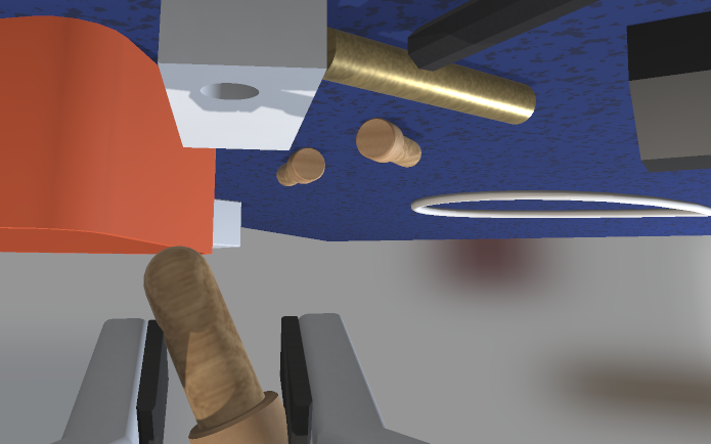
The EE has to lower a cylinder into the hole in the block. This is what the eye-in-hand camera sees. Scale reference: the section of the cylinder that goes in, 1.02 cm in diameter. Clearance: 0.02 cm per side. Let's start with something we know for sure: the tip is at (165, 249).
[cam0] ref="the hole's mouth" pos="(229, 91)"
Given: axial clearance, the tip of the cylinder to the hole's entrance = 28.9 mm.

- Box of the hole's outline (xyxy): [200, 82, 259, 99]
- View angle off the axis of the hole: 73 degrees
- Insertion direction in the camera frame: [0.02, -0.98, 0.22]
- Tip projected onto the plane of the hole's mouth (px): (174, 65)
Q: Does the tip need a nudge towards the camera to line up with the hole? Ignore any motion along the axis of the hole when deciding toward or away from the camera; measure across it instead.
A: No
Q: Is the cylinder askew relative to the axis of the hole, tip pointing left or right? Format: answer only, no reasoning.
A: Left
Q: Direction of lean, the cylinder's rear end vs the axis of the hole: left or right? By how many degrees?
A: Right, 25 degrees
